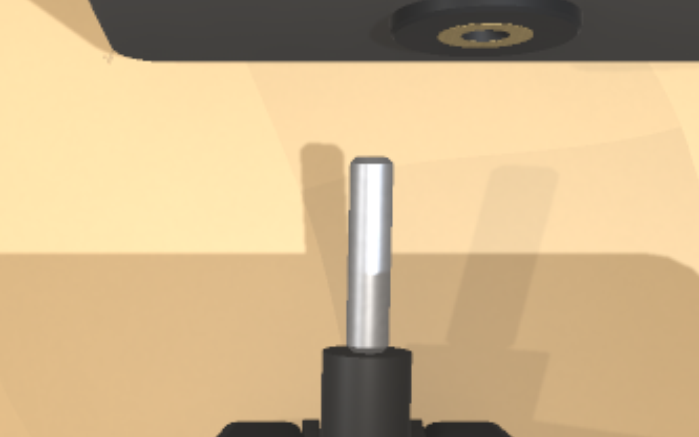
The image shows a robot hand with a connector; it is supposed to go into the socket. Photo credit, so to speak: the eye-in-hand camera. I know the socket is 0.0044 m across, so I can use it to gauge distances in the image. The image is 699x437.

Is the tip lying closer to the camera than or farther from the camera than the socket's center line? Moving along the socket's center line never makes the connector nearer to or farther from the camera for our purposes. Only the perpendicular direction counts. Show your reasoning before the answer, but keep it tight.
Tip at (372, 156), socket at (485, 35)
Gap along the axis ≈ 9.7 mm
Pushed straight in, it lands at (371, 53)
Its miss has a component of 15.4 px farther from the camera
Scale that way ≈ 2.71 px/mm
Offset = 15.4 / 2.71 = 5.7 mm
So: farther
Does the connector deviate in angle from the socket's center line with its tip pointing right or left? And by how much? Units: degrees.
2° right
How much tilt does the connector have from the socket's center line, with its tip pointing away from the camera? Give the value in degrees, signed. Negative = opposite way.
-11
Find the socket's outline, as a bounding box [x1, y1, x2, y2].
[460, 29, 510, 41]
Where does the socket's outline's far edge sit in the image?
(484, 41)
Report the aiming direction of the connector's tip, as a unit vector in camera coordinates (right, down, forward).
[0.02, -1.00, -0.09]
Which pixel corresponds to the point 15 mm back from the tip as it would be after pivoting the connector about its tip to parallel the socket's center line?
(372, 320)
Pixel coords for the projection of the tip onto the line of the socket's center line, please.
(486, 143)
